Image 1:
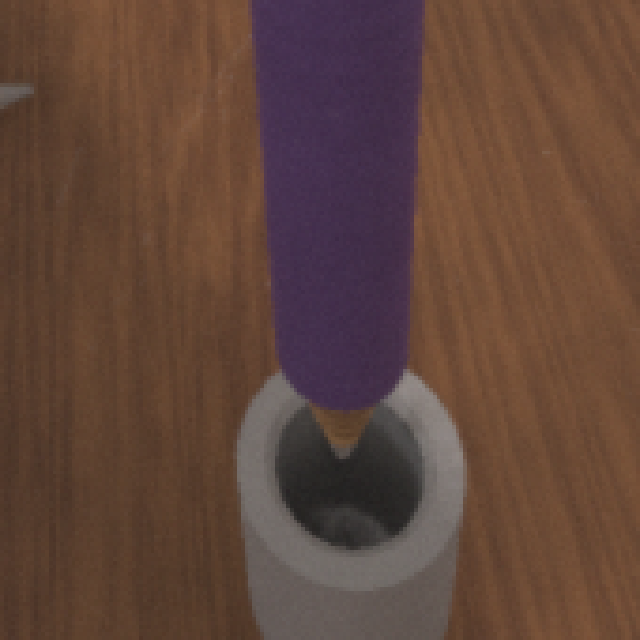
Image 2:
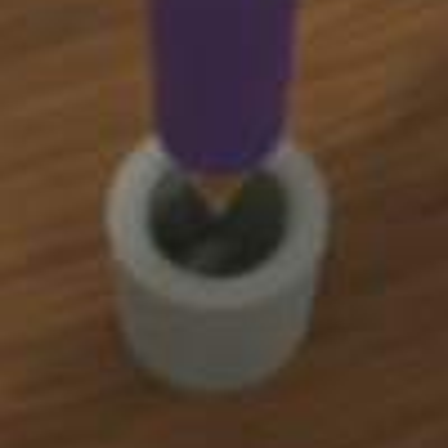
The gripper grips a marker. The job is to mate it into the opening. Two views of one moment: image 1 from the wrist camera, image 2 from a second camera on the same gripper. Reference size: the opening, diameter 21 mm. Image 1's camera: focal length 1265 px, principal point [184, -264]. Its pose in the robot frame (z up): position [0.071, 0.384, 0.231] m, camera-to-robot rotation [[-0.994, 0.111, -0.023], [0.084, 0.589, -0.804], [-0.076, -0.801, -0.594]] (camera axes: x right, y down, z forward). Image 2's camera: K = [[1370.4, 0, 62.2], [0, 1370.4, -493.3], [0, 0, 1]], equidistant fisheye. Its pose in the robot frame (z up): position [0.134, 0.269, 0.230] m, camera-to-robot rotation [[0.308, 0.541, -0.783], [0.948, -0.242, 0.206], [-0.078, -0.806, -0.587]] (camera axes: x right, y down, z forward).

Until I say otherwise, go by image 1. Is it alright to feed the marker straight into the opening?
Yes. It's lined up and straight, so push it straight in.
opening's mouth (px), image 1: [349, 461]
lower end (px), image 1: [342, 453]
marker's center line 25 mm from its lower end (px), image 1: [341, 362]
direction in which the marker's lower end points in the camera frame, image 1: [0.08, 0.80, 0.59]
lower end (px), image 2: [217, 211]
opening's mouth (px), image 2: [218, 209]
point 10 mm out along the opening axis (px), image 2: [219, 181]
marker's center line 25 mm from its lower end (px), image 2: [219, 134]
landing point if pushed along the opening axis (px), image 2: [217, 215]
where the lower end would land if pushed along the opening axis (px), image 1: [342, 458]
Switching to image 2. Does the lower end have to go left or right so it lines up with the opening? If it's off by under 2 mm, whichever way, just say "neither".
neither
